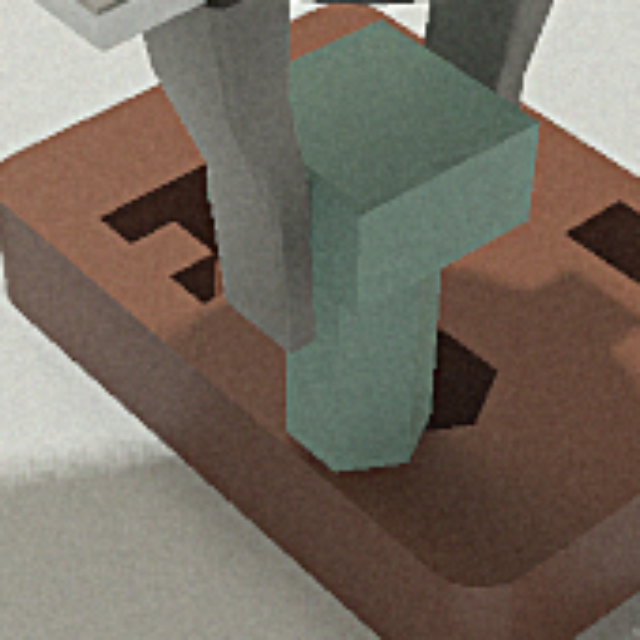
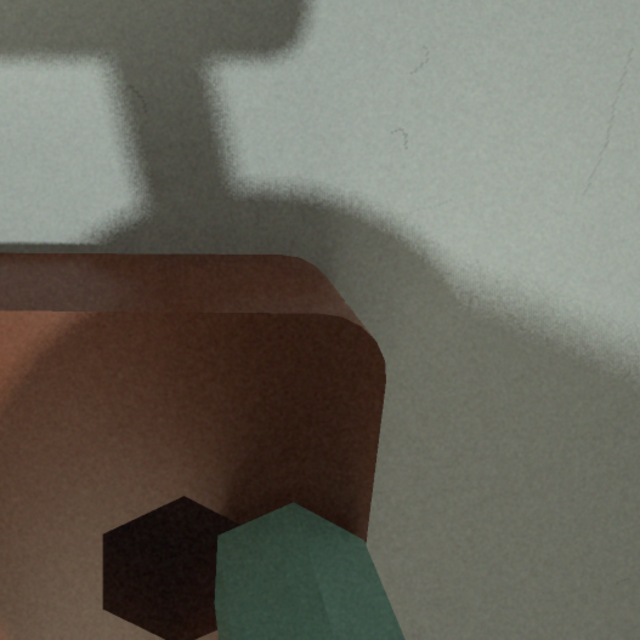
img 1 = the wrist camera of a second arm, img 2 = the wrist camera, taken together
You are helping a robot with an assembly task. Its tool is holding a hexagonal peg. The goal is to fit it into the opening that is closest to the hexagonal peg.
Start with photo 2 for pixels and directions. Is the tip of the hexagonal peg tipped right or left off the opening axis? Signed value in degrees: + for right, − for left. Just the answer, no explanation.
1.2
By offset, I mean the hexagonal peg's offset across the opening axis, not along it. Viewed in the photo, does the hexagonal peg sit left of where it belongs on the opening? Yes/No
No
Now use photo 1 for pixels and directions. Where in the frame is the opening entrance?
[419, 381]
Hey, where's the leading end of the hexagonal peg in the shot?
[358, 422]
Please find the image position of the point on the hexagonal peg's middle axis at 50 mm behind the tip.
[368, 191]
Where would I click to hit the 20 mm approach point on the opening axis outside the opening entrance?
[423, 296]
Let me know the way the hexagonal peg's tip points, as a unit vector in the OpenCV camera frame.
[-0.01, 0.70, 0.71]
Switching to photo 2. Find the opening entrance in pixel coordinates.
[181, 574]
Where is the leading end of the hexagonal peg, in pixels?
[287, 572]
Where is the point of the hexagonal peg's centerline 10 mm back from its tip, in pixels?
[299, 620]
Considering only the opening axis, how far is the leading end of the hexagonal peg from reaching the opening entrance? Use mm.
2 mm
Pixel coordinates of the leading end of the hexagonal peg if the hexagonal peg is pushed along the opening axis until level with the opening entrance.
[285, 564]
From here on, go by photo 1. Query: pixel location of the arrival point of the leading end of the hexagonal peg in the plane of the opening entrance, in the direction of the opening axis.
[358, 429]
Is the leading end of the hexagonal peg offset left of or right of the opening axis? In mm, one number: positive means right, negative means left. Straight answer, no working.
-10
